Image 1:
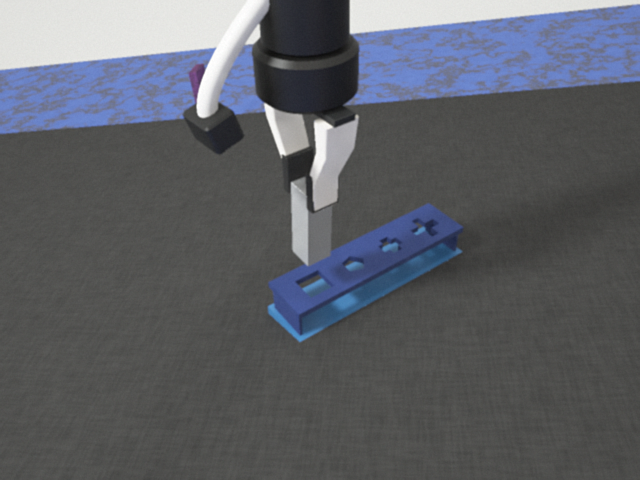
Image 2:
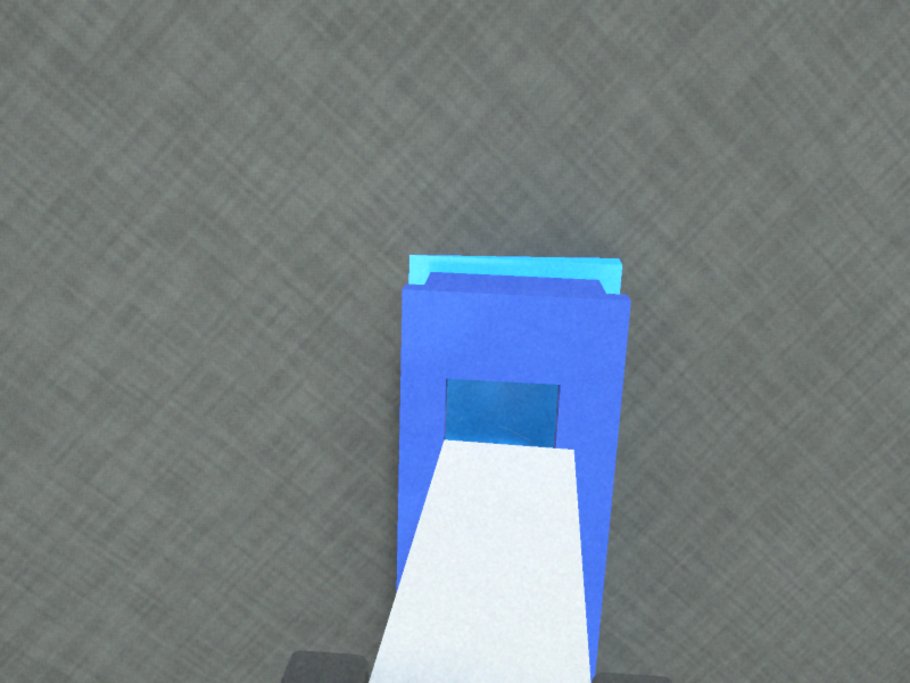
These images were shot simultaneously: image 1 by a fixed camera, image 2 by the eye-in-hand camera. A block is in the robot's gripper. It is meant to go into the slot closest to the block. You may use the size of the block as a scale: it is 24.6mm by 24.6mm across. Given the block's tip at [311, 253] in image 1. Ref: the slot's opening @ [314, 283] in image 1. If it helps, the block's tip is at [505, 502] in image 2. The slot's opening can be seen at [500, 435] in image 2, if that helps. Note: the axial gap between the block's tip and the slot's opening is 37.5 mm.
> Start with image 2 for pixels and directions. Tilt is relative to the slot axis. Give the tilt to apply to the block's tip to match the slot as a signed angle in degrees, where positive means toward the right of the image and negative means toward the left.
-3°

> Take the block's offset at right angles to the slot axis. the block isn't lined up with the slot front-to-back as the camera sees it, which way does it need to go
back, away from the camera

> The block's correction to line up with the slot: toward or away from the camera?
Away
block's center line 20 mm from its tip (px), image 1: [311, 236]
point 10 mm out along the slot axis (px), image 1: [314, 275]
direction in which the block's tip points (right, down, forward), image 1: [0.00, 0.75, 0.67]
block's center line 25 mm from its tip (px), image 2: [497, 572]
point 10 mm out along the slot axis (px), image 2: [499, 451]
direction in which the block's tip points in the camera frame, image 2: [0.11, -0.27, 0.96]
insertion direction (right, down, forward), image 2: [0.06, -0.27, 0.96]
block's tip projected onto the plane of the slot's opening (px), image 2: [505, 431]
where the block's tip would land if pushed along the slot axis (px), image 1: [312, 283]
